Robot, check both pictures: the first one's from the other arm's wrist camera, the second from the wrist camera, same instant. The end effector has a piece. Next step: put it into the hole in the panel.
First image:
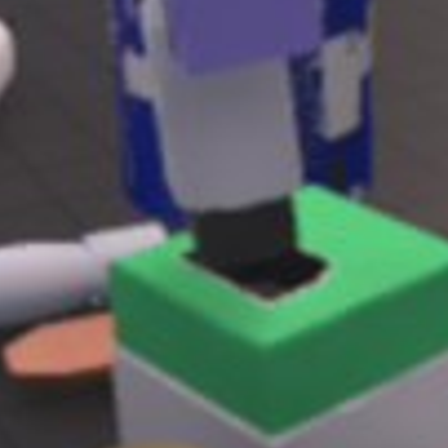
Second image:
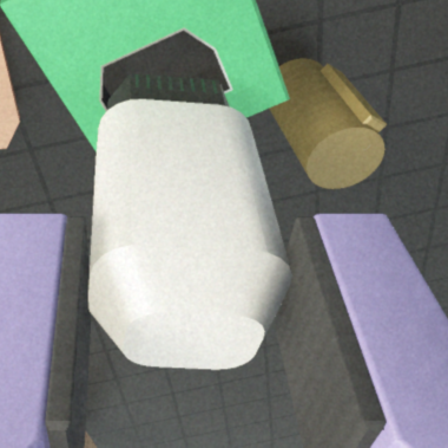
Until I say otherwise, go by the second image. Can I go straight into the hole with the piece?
No. Swing the piece's back end 7.1° right and 2.4° closer to the camera, pivoting on its tip. Turn it 29.9° counterclockwise, as seen from its back end. Shift the piece 0.0028 m closer to the camera. Then push it straight in.
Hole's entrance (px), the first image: (260, 263)
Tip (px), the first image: (242, 238)
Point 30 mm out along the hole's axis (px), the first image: (251, 71)
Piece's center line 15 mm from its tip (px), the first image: (227, 140)
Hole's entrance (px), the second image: (160, 82)
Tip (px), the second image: (168, 109)
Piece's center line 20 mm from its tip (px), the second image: (177, 199)
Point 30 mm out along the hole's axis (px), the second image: (197, 204)
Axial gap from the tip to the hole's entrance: 0.0049 m
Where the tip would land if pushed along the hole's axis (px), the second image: (163, 94)
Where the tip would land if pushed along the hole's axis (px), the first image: (244, 268)

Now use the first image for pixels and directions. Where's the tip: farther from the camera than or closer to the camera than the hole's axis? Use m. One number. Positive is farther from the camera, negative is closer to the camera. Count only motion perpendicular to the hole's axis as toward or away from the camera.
-0.0014

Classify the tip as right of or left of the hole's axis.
Left
